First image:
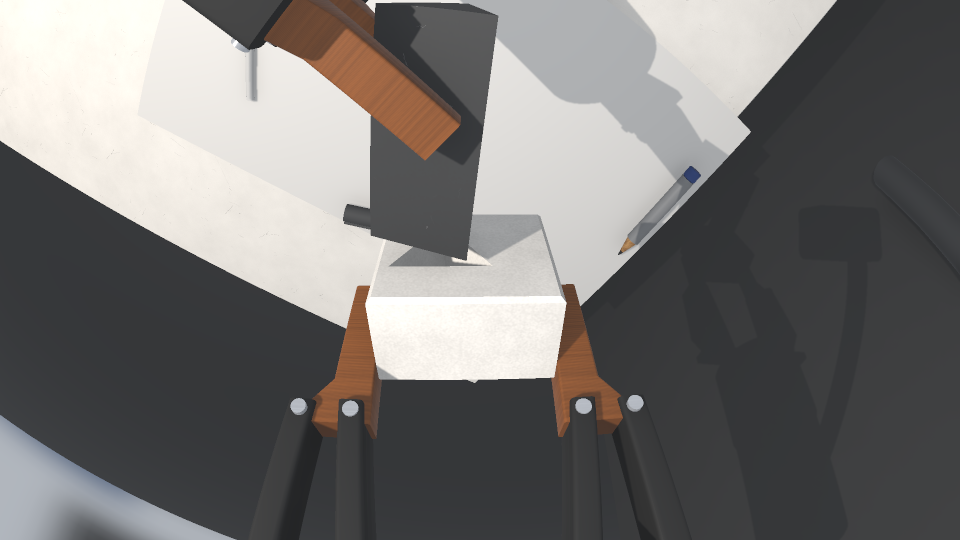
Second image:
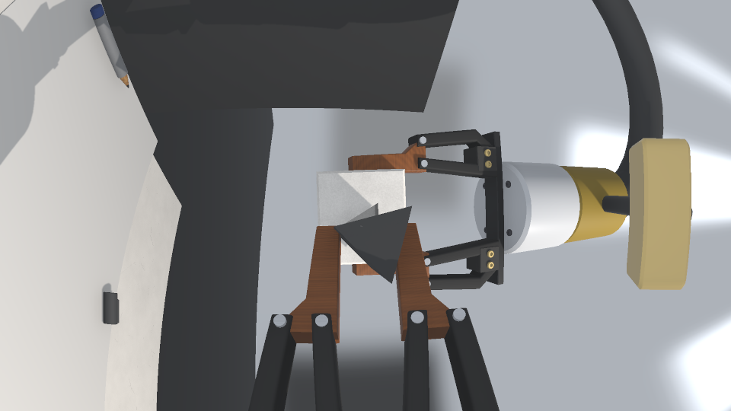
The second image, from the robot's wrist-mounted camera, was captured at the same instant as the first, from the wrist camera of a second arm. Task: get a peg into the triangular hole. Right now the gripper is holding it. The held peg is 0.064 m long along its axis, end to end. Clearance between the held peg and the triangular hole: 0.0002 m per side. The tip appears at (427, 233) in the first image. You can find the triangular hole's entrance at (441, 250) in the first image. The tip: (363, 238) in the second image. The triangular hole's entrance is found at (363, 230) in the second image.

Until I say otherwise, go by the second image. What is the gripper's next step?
Swing the peg's back end 3° to the left and 6° toward the bottom of the picture, pivoting on its tip. Turn it 17° anticlockwise, as seen from its back end. Move the peg 3.8 mm toward the top of the picture. Then push it straight in.
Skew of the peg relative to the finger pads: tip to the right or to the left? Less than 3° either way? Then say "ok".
Left
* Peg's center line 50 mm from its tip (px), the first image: (441, 62)
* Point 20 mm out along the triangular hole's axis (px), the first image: (439, 189)
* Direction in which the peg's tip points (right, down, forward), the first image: [-0.12, 0.79, 0.60]
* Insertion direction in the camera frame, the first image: [-0.01, 0.83, 0.56]
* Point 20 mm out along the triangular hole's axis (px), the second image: (364, 233)
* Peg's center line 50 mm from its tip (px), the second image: (374, 238)
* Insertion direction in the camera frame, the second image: [-0.04, -0.02, 1.00]
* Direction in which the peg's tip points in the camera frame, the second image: [-0.10, 0.09, 0.99]
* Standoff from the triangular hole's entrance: 5.8 mm
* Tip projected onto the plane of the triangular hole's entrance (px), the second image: (363, 237)
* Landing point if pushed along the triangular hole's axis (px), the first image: (428, 250)
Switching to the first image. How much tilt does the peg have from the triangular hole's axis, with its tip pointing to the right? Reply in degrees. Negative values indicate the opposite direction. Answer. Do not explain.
-6
